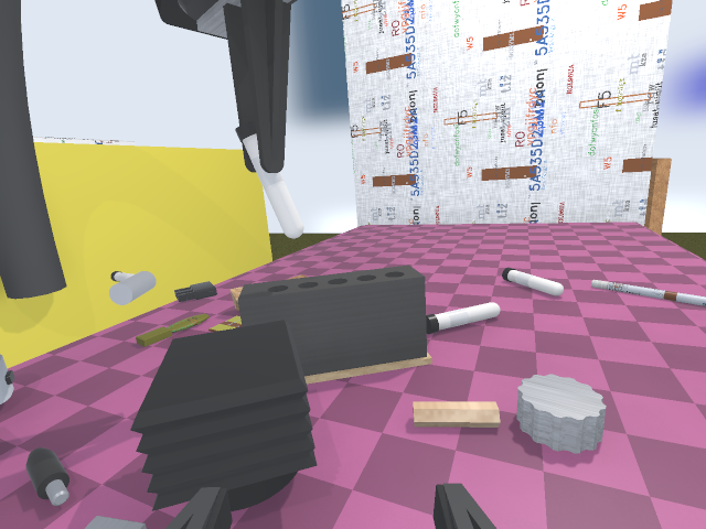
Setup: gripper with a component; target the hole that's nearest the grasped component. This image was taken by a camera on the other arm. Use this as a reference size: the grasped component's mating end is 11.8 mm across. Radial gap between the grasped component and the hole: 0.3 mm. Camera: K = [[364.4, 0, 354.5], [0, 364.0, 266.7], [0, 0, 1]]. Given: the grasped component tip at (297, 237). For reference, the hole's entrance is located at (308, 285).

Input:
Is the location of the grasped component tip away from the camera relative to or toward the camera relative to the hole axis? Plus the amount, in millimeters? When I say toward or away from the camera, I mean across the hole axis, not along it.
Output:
Hard to tell from this view: probably between 8 mm toward and 2 mm away. A closer look or another angle would help.

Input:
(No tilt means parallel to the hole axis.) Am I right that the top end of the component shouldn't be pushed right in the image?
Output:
No

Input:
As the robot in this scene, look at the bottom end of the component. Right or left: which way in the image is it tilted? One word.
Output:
right

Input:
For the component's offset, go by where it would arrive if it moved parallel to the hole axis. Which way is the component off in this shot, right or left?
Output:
It's off to the left.

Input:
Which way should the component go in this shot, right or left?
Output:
It should go right.

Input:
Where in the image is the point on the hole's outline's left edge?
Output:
(297, 286)

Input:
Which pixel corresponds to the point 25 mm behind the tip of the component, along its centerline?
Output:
(279, 196)

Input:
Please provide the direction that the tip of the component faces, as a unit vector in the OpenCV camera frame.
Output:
[0.37, 0.90, 0.24]

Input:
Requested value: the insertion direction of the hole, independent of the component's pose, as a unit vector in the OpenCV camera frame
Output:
[0.07, 0.97, 0.25]

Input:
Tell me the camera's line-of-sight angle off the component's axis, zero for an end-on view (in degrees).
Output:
84

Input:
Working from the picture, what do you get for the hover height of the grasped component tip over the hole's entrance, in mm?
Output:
29

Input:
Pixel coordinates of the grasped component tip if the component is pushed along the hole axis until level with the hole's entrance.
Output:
(303, 286)

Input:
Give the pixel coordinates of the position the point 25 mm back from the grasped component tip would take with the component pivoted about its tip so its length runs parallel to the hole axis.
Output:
(292, 193)
